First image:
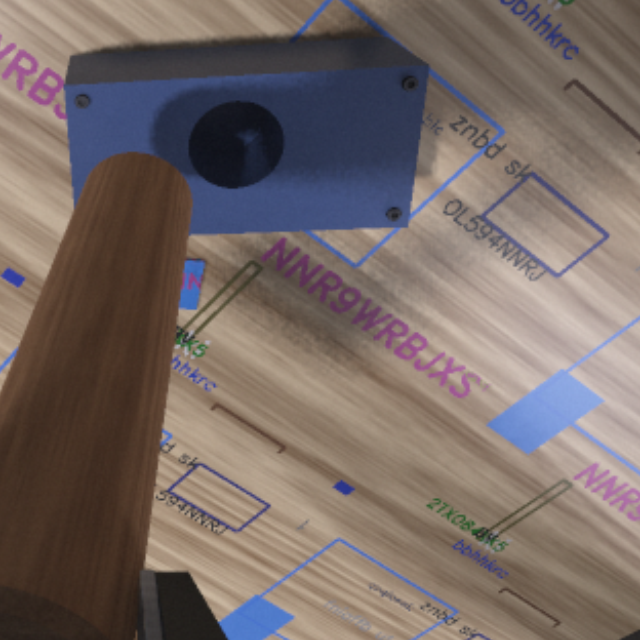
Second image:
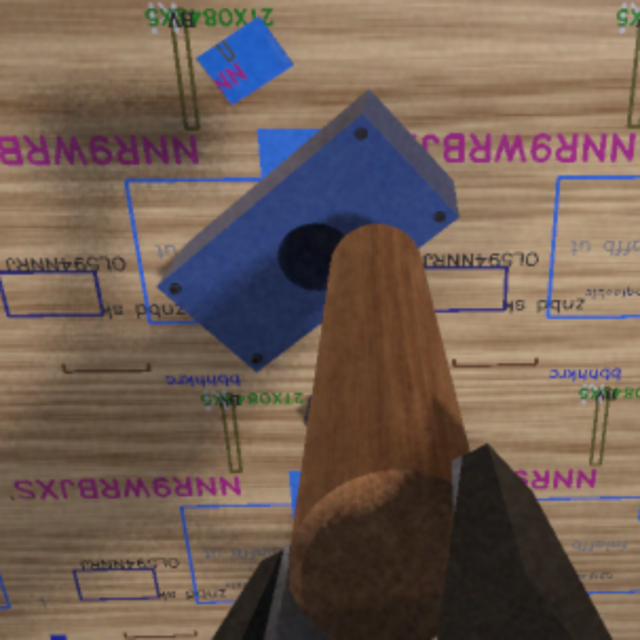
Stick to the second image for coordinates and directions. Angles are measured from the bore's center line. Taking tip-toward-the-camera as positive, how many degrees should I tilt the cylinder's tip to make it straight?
10 degrees
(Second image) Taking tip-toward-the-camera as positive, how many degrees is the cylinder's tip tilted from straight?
-10 degrees
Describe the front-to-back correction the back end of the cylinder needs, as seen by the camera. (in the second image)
Leaning away from the camera
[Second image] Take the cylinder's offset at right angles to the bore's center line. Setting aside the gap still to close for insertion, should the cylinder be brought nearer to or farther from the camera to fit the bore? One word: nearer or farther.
farther
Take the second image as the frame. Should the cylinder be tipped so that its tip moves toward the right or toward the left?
Its tip should move toward the right.
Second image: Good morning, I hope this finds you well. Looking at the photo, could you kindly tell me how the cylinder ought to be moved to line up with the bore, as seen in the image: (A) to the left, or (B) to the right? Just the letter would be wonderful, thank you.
A
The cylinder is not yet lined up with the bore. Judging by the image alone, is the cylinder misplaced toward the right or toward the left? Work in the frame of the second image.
Toward the right
